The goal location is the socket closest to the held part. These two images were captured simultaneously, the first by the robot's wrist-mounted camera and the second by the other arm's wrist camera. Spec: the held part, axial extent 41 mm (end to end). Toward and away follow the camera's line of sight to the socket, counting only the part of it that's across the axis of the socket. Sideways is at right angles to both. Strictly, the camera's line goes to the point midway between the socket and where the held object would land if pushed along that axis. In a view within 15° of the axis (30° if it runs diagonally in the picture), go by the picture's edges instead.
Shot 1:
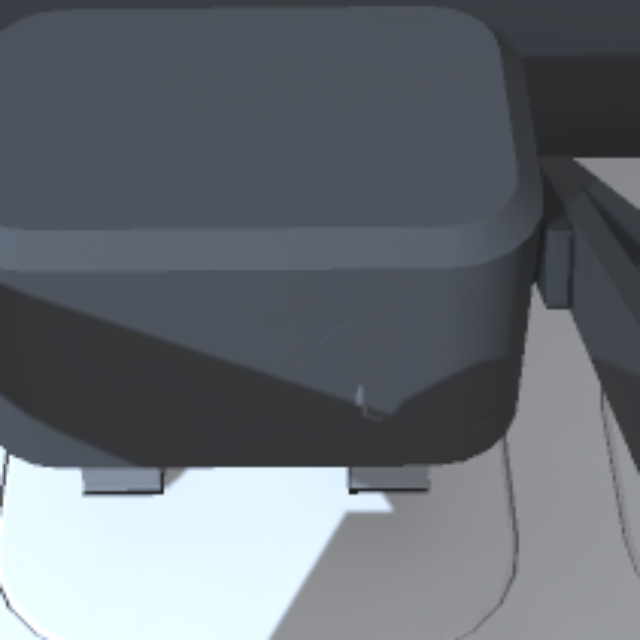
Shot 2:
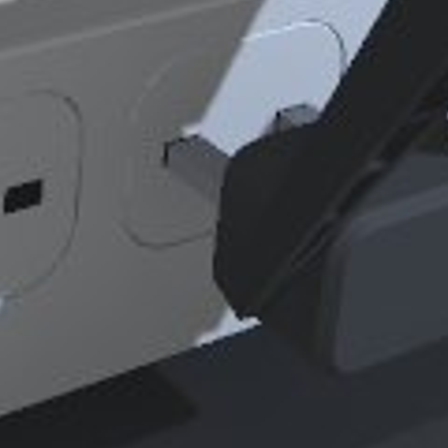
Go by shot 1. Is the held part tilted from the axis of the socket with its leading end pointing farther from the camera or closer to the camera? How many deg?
0°
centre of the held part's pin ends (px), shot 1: (256, 473)
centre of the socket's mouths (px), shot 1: (256, 472)
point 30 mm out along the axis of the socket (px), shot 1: (246, 220)
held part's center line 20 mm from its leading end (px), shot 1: (249, 314)
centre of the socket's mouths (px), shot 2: (236, 134)
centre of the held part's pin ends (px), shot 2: (237, 133)
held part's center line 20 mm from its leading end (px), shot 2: (329, 199)
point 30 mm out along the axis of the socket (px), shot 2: (378, 235)
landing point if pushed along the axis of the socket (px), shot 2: (236, 133)
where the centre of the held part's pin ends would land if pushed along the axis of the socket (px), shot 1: (256, 474)
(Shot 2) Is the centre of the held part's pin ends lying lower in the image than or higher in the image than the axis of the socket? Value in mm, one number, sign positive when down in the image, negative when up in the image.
-0.2
